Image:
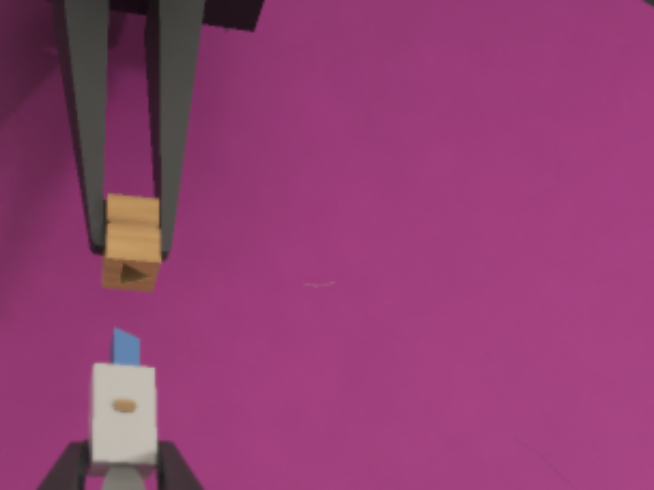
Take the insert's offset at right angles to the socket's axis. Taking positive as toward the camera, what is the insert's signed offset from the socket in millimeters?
+11.5 mm

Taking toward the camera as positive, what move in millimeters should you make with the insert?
-11.5 mm

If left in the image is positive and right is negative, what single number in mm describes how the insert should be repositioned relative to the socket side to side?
-2.4 mm

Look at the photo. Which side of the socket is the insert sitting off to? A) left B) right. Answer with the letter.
A
